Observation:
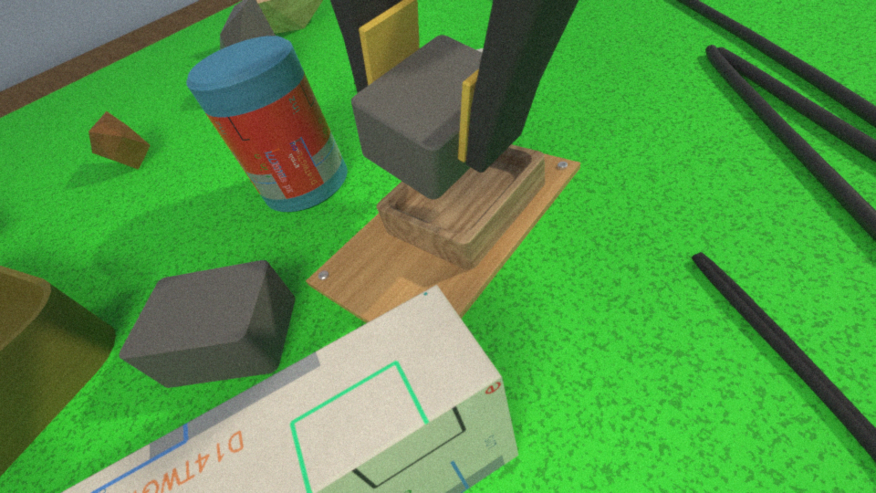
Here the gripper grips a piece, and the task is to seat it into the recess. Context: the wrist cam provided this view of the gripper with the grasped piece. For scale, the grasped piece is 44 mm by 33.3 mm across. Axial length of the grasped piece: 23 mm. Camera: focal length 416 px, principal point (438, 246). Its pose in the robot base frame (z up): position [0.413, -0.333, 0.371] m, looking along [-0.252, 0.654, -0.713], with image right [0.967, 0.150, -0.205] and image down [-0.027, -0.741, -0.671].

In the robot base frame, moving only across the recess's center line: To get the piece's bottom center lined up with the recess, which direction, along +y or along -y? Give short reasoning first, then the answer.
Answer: Move right ≈ 4.9 mm, along [0.97, 0.26, 0.00]
Move to the far side ≈ 5.3 mm, along [-0.26, 0.97, 0.00]
y: 4.9 × 0.26 + 5.3 × 0.97 = 6.4 mm
Answer: +y
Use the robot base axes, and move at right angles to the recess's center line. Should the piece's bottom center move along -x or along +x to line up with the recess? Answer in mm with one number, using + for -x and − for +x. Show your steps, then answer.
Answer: Move right ≈ 4.9 mm, along [0.97, 0.26, 0.00]
Move to the far side ≈ 5.3 mm, along [-0.26, 0.97, 0.00]
x: 4.9 × 0.97 + 5.3 × -0.26 = 3.4 mm
Answer: -3.4
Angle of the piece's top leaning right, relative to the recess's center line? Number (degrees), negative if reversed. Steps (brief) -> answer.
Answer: Bottom at (437, 140)
20 mm back along its center line: (437, 92)
If it were straight, that would be at (424, 85)
The difference has a component of 11.4 px right
At about 3.24 px/mm, that's 11.4 / 3.24 = 3.5 mm
Its top leans asin(3.5 / 20) = 10° that way, so its bottom points left
Answer: 10
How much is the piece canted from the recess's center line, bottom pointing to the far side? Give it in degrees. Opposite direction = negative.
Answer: 13
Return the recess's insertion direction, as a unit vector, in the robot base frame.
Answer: [0.00, 0.00, -1.00]
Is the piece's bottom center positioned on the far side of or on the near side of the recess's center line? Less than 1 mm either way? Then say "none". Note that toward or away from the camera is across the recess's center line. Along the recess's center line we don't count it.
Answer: Near side
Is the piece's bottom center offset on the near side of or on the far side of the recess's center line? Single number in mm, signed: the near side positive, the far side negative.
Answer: 5.3
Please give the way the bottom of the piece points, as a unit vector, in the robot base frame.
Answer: [-0.23, 0.17, -0.96]
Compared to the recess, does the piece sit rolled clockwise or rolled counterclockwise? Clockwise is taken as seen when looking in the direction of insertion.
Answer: Clockwise
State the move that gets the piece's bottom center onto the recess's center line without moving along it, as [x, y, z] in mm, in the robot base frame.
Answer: [3.3, 6.4, 0.0]
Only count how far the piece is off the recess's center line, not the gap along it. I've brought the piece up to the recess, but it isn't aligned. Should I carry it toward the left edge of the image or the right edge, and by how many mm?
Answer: The right edge, 4.9 mm
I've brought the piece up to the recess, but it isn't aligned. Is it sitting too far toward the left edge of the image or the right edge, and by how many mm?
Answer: The left edge, 4.9 mm
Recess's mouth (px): (460, 179)
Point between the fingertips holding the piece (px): (437, 115)
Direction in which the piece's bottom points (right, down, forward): [0.00, 0.52, 0.85]
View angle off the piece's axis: 46 deg
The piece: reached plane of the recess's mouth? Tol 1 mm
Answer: No
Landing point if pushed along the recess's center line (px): (449, 190)
